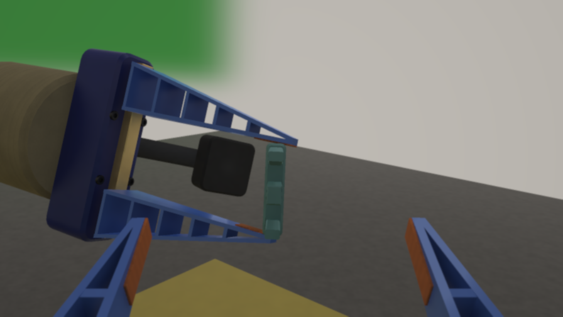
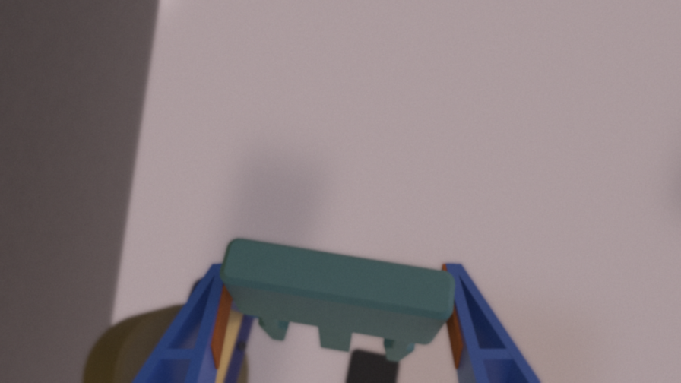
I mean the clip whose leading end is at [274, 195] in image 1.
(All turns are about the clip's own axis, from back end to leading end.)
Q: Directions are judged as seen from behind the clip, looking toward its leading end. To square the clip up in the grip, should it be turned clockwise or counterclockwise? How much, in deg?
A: 10° counterclockwise
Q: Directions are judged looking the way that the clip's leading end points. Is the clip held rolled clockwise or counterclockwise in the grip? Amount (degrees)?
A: 10° clockwise
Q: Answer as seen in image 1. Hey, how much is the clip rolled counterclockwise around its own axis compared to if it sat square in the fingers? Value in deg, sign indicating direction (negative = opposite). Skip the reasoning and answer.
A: 10
